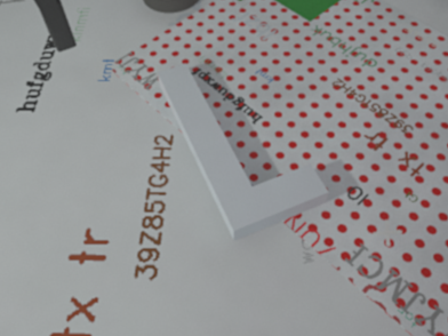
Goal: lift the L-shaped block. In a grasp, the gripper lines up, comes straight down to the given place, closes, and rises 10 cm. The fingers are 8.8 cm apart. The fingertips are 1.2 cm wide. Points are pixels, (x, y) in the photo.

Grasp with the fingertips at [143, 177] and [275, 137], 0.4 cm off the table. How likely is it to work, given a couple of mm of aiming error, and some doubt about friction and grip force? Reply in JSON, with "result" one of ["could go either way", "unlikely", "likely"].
{"result": "likely"}
